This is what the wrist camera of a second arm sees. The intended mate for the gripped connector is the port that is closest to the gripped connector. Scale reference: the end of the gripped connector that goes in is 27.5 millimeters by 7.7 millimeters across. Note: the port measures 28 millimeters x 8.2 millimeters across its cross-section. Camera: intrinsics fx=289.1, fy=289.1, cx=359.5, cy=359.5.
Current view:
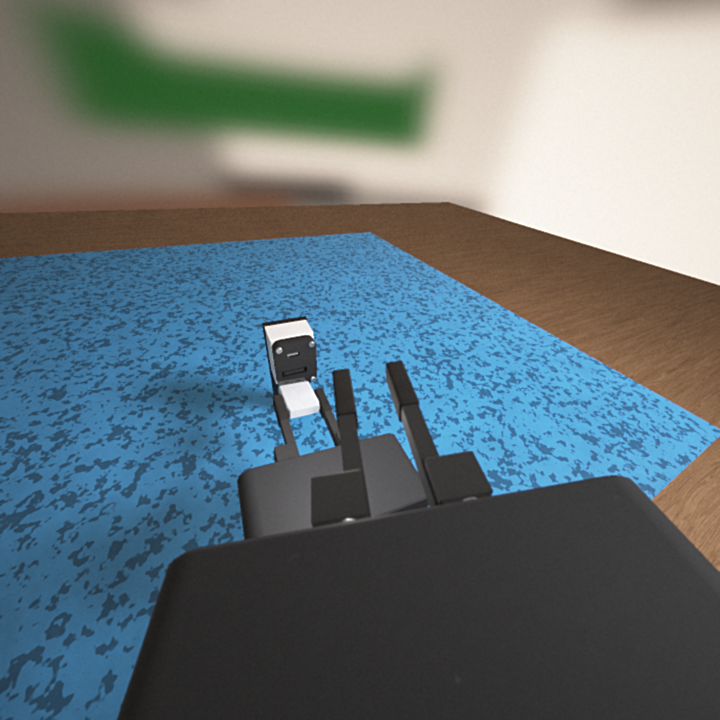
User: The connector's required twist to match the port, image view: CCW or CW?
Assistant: CCW
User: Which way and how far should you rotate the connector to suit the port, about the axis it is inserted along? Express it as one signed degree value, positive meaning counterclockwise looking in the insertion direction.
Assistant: +6°
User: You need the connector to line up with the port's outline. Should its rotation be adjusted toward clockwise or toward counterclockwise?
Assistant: It should be adjusted toward counterclockwise.
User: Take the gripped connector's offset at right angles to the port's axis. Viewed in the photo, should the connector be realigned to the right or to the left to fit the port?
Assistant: Right
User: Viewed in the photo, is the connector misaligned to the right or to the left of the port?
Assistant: Left
